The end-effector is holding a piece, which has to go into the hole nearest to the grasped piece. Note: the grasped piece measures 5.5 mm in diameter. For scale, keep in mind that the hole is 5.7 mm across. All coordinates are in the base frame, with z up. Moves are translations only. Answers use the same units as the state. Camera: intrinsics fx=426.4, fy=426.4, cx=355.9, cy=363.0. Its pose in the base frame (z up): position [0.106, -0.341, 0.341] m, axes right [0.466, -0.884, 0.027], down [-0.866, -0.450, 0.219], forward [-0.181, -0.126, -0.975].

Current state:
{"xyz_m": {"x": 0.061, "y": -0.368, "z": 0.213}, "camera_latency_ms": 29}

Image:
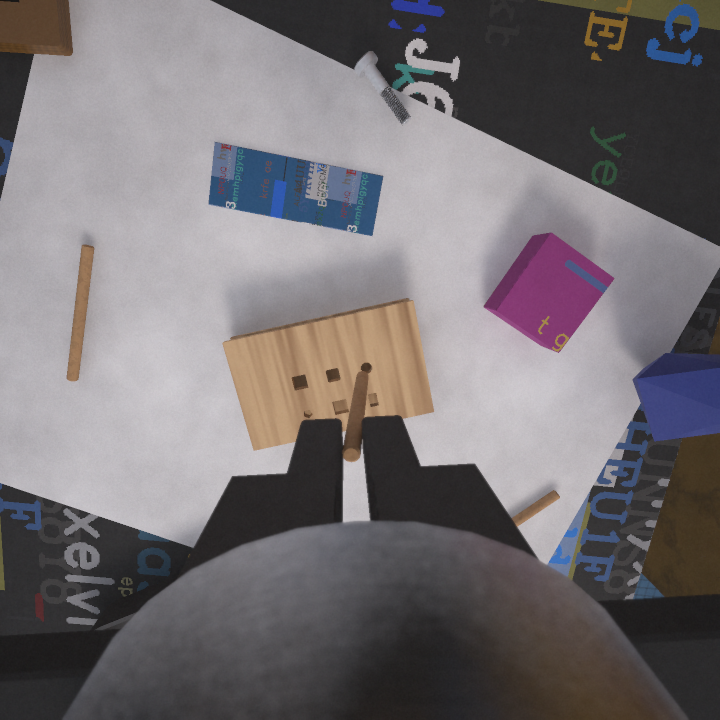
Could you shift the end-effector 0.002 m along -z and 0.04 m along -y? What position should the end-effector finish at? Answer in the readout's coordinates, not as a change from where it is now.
{"x": 0.061, "y": -0.408, "z": 0.211}
